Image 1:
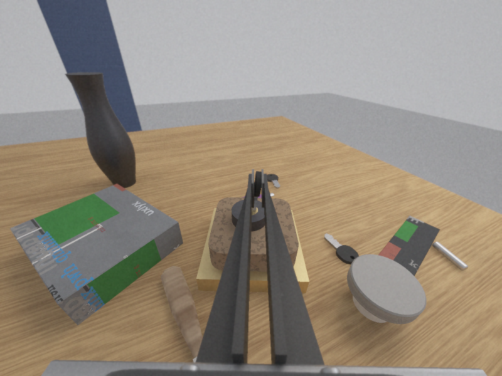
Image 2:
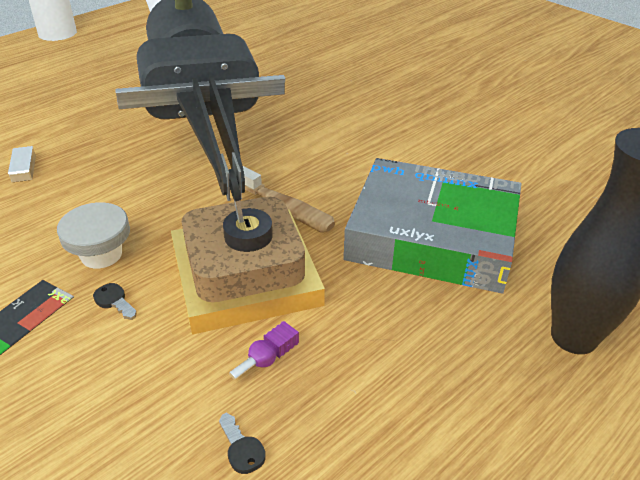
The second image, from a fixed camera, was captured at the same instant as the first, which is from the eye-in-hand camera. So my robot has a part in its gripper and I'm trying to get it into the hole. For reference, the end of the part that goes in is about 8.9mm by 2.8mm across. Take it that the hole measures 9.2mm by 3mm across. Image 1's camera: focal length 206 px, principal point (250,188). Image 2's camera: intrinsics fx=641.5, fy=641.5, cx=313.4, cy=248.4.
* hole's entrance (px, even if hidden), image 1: (249,209)
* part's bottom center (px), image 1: (253,210)
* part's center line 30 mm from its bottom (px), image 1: (257,182)
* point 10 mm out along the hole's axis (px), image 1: (249,200)
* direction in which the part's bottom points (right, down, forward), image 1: [-0.10, 0.80, 0.59]
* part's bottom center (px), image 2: (240,221)
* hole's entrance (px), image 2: (247,223)
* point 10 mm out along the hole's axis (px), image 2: (246,210)
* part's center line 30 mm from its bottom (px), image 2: (233,183)
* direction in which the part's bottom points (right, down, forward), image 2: [0.08, 0.76, 0.64]
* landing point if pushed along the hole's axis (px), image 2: (241,222)
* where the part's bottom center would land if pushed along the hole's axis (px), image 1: (253,211)
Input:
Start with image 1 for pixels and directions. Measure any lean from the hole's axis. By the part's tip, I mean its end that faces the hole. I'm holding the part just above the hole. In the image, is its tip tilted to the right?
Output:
No
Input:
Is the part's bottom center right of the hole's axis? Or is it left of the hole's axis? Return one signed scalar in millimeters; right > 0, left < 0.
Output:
4
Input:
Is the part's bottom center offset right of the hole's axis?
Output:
yes
